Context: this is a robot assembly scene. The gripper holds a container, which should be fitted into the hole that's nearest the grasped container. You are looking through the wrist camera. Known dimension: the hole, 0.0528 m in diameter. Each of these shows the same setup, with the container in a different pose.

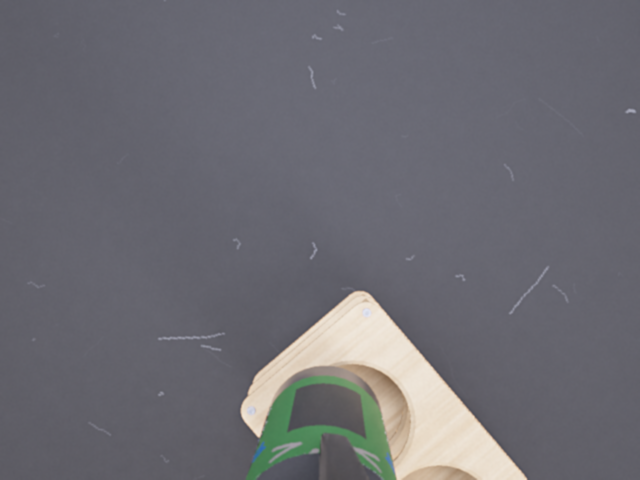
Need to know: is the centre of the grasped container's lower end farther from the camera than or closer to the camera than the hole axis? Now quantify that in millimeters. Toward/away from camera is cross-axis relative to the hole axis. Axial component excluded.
closer, 4 mm

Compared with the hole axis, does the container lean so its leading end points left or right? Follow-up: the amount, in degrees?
right, 1°

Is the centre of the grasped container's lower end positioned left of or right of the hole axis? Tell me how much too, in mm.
left, 12 mm
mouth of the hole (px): (352,422)
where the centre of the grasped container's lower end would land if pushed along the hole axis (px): (325,415)
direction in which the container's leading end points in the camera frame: [0.03, -0.07, 1.00]

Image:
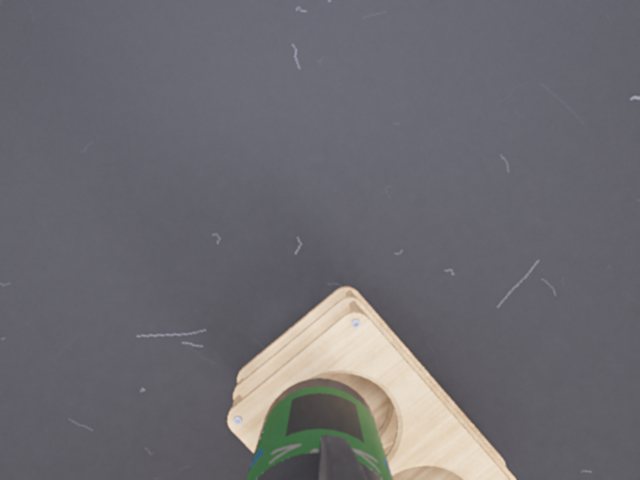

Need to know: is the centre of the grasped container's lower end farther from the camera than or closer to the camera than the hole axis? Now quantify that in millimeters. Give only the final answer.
closer, 2 mm

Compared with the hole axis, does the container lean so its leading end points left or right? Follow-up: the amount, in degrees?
right, 1°

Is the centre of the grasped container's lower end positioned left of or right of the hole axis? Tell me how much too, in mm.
left, 10 mm
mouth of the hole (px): (340,429)
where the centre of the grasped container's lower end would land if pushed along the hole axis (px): (319,428)
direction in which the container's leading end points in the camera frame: [0.00, 0.00, 1.00]
